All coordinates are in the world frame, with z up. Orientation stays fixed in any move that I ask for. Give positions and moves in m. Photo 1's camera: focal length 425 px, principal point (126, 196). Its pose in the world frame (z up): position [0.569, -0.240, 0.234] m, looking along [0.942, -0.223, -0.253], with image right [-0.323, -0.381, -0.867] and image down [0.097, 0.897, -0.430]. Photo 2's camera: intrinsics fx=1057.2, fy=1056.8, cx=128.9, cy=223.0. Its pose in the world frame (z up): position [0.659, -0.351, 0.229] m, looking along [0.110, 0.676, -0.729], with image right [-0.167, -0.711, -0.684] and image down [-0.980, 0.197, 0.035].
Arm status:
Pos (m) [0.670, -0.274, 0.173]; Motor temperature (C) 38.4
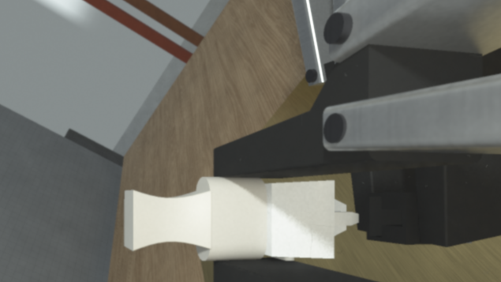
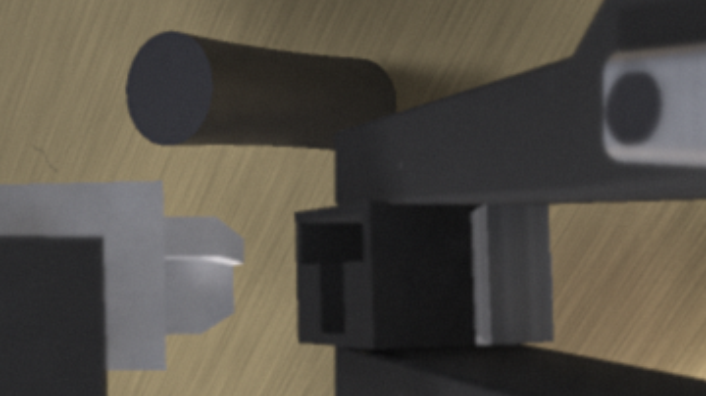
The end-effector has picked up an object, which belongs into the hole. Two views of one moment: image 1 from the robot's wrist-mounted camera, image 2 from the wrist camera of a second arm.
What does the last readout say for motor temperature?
38.4 C
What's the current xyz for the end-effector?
[0.670, -0.274, 0.173]
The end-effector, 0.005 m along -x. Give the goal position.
[0.665, -0.274, 0.173]
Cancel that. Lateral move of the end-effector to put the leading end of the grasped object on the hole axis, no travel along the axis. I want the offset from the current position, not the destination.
[0.000, 0.000, 0.000]
